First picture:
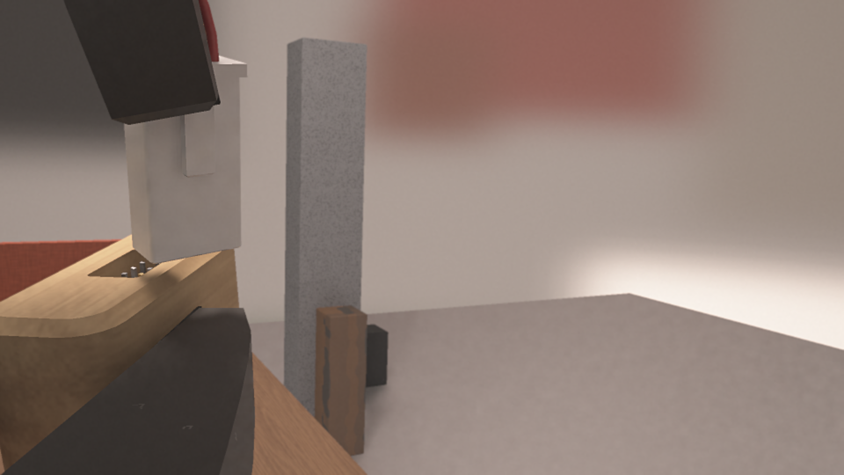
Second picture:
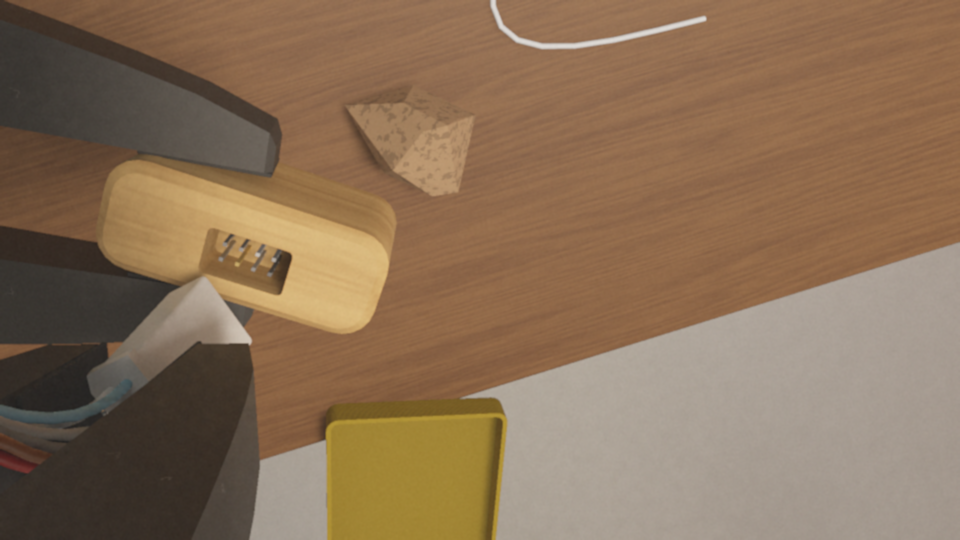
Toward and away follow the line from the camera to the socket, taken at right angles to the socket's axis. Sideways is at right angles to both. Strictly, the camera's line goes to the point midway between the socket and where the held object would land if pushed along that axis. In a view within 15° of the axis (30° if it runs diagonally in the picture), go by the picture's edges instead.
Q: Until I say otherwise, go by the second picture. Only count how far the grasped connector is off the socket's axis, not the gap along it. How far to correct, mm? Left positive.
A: -6 mm

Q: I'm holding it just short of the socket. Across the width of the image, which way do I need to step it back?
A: To the right.

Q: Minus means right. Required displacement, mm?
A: -6 mm

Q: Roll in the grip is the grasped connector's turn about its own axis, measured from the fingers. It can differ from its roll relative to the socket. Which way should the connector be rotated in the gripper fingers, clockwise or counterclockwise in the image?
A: Clockwise

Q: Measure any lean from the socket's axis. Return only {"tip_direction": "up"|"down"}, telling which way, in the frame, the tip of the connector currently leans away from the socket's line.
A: {"tip_direction": "up"}

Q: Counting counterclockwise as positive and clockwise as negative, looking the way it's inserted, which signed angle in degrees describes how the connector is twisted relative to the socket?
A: -42°

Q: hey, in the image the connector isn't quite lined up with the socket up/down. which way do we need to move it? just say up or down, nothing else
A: up

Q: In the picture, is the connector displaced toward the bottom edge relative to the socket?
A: Yes

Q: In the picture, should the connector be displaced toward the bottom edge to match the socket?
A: No

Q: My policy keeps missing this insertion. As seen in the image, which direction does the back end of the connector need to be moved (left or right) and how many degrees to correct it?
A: Right, 6 degrees

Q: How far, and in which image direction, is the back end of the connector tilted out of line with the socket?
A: 6° to the left
